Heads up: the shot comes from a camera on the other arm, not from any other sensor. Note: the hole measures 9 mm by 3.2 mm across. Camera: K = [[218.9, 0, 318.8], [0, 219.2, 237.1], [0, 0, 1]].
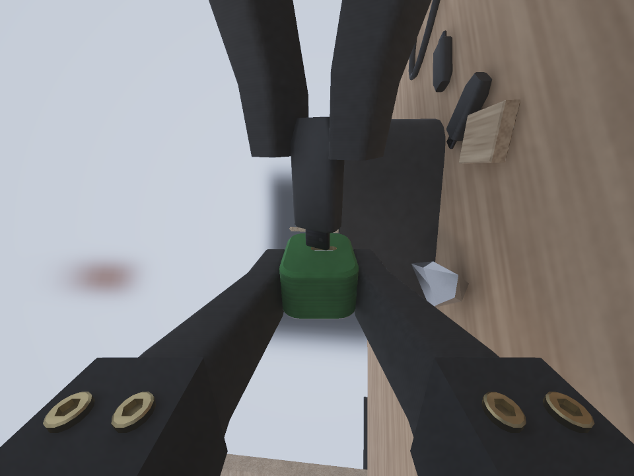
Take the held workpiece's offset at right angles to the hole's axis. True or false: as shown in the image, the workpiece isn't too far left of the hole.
False
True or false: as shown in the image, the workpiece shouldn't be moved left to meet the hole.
True
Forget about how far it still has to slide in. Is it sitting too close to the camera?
Yes
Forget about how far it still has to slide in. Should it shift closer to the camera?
No
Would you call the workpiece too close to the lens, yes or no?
Yes
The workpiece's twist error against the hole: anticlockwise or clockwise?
The twist error is clockwise.
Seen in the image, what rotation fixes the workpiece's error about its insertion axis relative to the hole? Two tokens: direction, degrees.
anticlockwise 28
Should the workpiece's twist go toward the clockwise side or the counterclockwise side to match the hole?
counterclockwise
